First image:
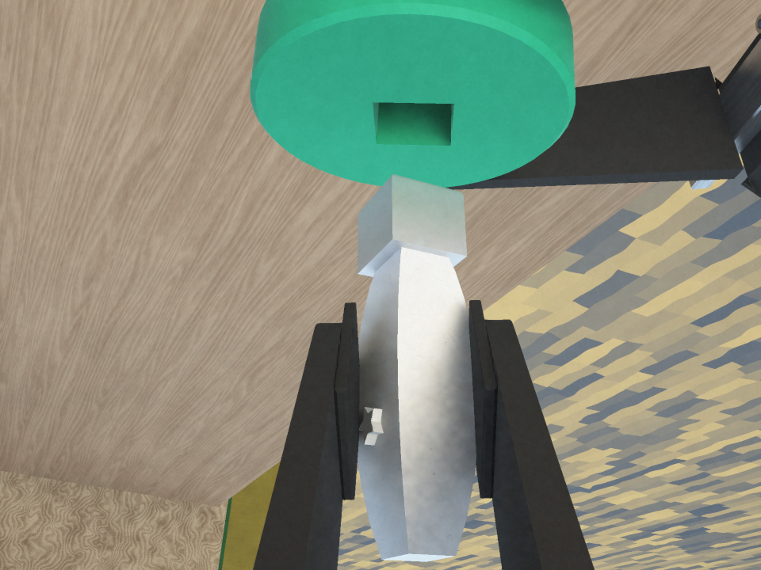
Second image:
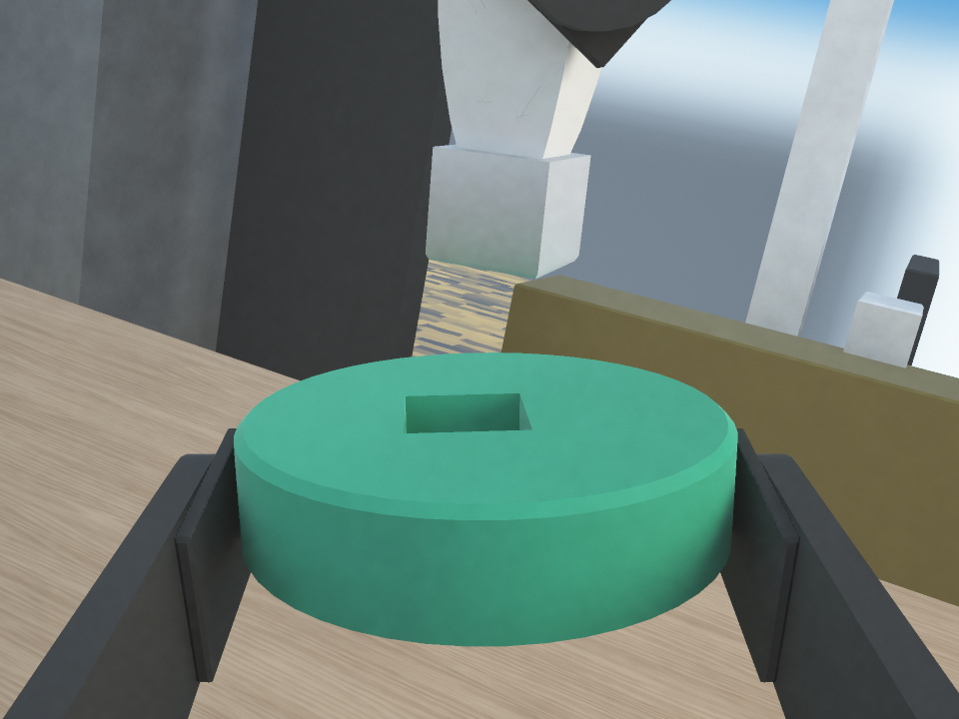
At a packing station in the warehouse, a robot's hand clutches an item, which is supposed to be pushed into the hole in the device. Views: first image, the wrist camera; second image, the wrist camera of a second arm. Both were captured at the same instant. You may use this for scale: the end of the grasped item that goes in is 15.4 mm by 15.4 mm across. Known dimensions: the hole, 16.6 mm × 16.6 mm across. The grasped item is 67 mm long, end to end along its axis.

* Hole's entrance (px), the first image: (413, 125)
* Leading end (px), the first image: (409, 201)
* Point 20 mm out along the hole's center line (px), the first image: (409, 209)
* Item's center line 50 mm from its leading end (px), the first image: (415, 452)
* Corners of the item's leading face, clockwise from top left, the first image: (392, 173), (460, 191), (424, 225), (360, 210)
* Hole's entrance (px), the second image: (465, 412)
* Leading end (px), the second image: (503, 260)
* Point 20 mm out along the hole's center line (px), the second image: (463, 267)
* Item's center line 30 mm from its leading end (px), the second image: (527, 20)
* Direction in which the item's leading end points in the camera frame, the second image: [-0.09, 0.95, 0.30]
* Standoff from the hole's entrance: 20.8 mm
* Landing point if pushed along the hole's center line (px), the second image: (504, 411)
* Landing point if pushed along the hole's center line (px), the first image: (413, 111)
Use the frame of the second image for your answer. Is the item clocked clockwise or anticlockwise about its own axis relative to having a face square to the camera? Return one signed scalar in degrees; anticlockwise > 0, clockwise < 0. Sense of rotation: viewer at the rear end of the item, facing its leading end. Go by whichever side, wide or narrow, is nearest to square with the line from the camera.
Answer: -22.1
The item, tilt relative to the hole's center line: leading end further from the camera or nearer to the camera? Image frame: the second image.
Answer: Further
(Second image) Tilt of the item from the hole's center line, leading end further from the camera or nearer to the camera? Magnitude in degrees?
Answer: Further, 3.0°
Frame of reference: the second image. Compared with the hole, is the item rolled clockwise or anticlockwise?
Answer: Clockwise
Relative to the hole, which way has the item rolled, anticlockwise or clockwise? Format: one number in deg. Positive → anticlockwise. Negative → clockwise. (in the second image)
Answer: -27.8
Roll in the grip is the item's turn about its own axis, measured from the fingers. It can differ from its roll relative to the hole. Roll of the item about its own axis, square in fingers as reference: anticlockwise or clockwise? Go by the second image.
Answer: Clockwise
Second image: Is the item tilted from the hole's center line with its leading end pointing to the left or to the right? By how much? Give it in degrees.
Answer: Left, 5.6°
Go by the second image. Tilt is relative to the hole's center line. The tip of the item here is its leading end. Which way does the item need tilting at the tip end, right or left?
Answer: Right
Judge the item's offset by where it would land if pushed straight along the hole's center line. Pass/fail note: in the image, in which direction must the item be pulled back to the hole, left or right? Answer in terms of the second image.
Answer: Left
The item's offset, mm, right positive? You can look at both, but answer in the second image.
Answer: 5.4 mm
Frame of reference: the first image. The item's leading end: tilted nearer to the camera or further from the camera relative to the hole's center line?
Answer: Further
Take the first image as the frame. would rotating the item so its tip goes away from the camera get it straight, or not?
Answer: no
